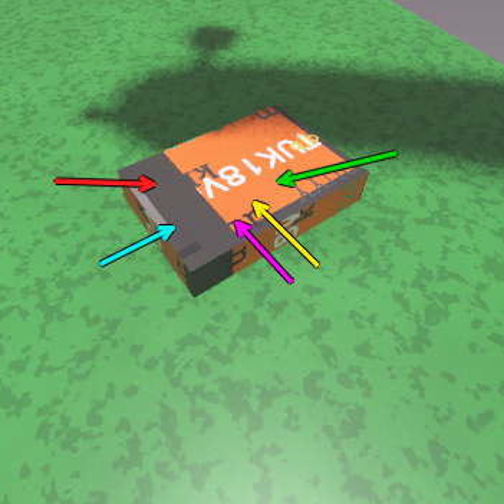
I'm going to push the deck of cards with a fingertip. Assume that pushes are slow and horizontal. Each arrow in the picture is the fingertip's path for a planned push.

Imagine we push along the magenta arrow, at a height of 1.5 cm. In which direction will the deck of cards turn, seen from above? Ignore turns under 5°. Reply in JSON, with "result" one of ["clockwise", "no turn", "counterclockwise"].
{"result": "clockwise"}
